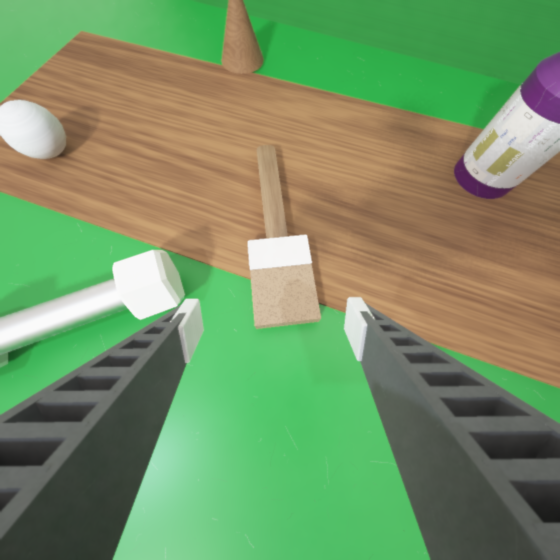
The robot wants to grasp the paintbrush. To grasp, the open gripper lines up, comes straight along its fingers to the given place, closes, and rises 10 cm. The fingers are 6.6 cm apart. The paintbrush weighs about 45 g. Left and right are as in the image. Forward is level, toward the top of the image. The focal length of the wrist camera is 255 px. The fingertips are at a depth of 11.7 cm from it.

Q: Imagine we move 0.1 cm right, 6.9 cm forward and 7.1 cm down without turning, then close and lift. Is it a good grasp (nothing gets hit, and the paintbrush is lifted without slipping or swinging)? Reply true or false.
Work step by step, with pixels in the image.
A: Open fingertips: (237, 252) and (317, 252)
Their height above the table: 1.3 cm
Way in: clear.
The fingers overlap it by 0.8 cm from their tips.
Width at the pads: 5.0 cm
Once gripped, the pads press on it head-on.
Weight: about 45 g
Center of mass: (277, 243)
The pads can hold that.
Answer: true
